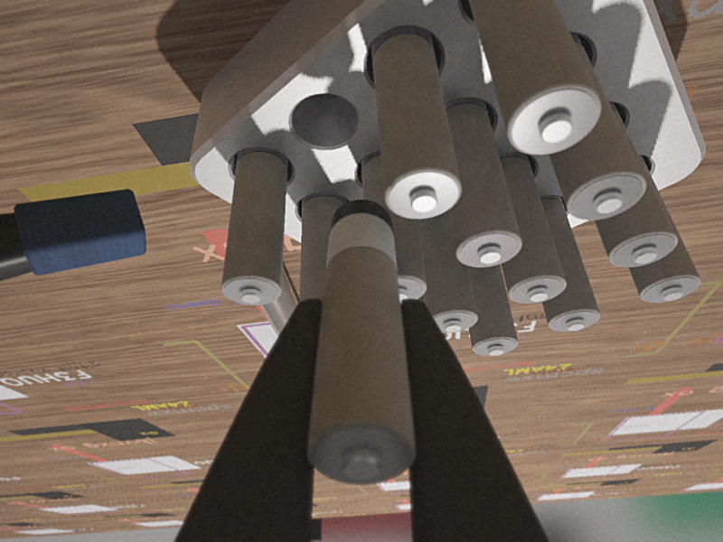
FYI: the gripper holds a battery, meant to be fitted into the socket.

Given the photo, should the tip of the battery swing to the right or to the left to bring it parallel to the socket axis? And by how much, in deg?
3° left
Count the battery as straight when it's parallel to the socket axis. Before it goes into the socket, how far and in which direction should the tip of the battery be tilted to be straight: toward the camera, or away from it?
22° toward the camera
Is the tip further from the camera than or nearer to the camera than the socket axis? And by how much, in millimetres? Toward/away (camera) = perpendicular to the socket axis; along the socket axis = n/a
2.8 mm further
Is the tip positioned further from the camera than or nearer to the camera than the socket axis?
Further
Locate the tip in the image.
(361, 226)
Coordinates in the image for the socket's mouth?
(325, 123)
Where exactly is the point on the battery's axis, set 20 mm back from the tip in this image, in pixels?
(361, 300)
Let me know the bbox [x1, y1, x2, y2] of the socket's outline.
[291, 95, 358, 148]
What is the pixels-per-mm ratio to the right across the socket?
5.3
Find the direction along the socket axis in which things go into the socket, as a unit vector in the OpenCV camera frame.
[-0.04, -0.85, 0.53]
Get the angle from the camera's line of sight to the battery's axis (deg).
31
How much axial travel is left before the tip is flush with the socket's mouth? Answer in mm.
22.2 mm
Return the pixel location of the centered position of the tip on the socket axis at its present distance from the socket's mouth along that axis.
(325, 216)
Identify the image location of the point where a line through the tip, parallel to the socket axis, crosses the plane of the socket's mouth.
(356, 134)
